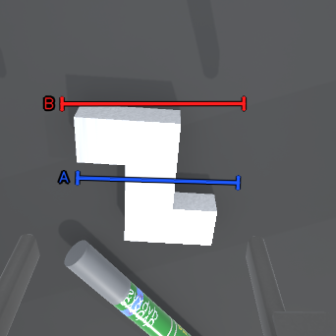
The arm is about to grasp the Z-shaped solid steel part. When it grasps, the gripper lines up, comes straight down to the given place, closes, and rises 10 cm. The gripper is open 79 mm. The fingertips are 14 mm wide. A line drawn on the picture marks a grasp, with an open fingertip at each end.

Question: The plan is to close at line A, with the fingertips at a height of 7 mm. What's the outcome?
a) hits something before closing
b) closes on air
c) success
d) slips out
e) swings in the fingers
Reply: c
